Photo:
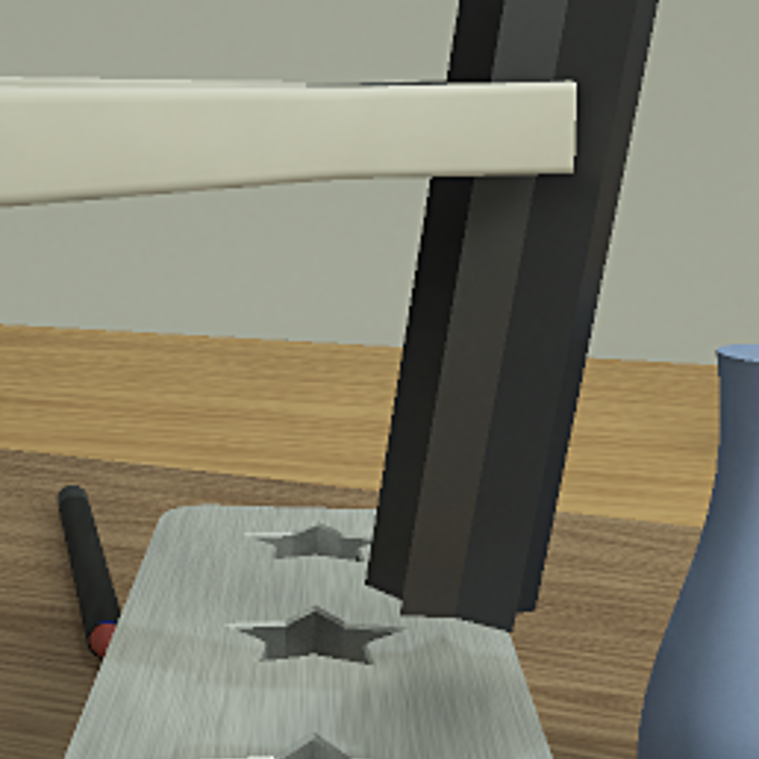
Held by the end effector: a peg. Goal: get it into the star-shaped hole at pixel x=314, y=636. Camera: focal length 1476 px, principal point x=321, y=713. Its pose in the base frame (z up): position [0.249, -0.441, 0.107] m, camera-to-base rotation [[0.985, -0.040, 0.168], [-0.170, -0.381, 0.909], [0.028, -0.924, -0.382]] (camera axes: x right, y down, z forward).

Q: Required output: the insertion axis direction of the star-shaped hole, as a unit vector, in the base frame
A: [0.00, 0.00, -1.00]
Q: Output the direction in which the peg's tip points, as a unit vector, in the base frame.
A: [-0.13, -0.04, -0.99]
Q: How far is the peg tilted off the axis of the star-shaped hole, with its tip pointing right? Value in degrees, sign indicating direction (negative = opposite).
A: -6.6
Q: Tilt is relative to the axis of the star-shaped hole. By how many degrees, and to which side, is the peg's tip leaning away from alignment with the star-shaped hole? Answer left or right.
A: 6.6 degrees, left
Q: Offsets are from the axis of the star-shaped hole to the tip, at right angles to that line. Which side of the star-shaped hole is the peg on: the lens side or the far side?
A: the lens side
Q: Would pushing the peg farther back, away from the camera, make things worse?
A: No
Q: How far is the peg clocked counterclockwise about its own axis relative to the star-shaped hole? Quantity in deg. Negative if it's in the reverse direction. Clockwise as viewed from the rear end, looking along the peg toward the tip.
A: -1.9
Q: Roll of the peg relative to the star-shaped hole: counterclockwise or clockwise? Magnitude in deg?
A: clockwise, 1.9°
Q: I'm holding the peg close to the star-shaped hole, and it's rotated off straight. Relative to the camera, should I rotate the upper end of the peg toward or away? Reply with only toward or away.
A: toward
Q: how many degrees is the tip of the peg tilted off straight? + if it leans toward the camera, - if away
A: +3.8°
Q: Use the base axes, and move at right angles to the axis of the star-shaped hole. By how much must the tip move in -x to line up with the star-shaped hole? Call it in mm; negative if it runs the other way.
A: 17.7
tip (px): x=451, y=604
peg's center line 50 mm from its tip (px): x=517, y=242
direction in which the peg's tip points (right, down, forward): [-0.15, 0.93, 0.32]
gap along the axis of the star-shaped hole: 8.2 mm
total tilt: 7.6°
